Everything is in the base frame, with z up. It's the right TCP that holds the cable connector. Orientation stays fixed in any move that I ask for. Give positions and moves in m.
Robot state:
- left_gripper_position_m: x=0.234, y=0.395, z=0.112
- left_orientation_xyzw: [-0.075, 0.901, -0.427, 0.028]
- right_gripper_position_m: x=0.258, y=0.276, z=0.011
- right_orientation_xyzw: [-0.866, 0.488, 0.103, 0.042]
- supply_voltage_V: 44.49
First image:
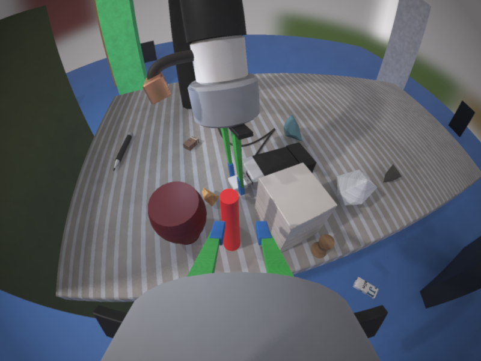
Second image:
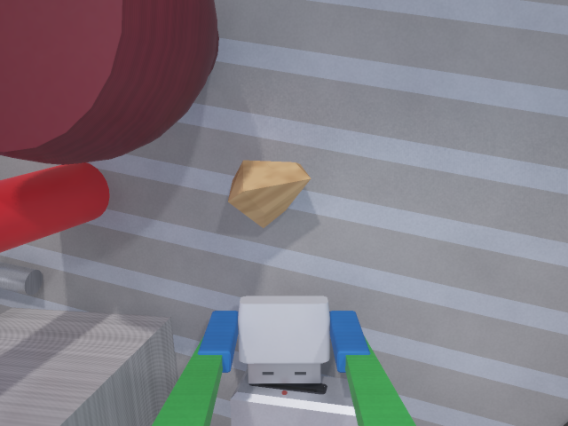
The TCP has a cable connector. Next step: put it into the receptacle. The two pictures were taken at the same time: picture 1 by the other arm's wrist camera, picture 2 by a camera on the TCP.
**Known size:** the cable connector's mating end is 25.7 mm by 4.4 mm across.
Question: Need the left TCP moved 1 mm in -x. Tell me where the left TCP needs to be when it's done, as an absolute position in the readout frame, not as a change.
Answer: x=0.233, y=0.395, z=0.112
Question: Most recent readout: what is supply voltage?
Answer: 44.49 V
